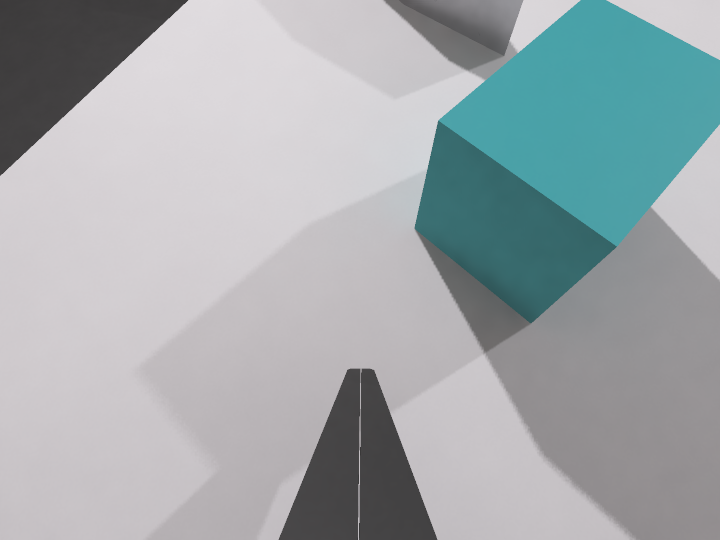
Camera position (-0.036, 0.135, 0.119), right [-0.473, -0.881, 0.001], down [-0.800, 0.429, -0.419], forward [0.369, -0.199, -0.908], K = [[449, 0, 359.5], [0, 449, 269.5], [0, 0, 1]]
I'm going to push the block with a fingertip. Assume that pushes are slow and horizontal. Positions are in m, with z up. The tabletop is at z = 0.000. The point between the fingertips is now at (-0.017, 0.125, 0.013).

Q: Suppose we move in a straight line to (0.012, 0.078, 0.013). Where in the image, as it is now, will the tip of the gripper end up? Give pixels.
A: (458, 204)

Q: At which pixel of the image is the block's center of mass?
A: (559, 165)

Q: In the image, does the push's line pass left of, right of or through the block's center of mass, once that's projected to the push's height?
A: Left of it

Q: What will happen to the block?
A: It slides, and turns clockwise by about 10° (seen from above).
